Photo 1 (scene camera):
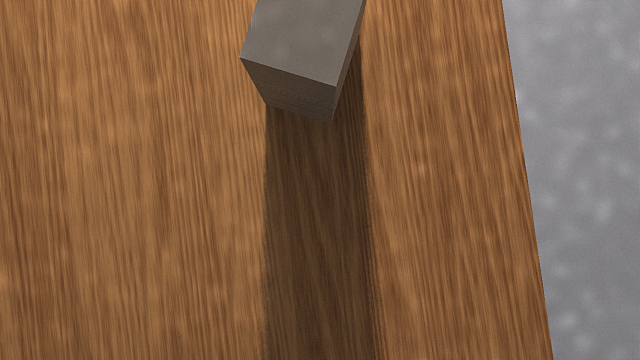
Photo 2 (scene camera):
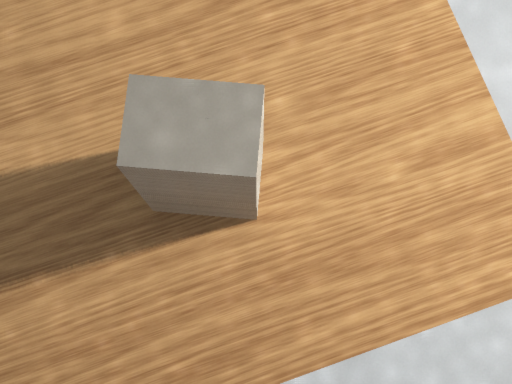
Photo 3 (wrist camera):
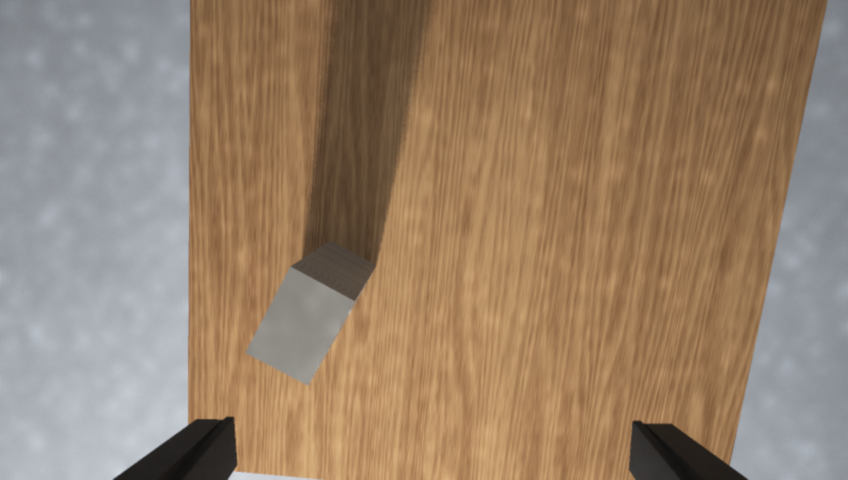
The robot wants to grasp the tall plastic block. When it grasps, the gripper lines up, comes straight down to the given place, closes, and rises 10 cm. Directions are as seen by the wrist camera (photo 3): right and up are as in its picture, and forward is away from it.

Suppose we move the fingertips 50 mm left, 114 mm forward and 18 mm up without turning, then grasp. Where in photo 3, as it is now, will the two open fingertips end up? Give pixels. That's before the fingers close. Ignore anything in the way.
(234, 293) and (411, 294)

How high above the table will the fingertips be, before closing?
39 mm

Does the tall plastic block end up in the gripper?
Yes

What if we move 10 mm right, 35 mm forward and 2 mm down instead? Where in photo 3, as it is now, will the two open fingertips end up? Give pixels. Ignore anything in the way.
(321, 391) and (607, 393)

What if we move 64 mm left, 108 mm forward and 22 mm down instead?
(200, 381) and (382, 382)
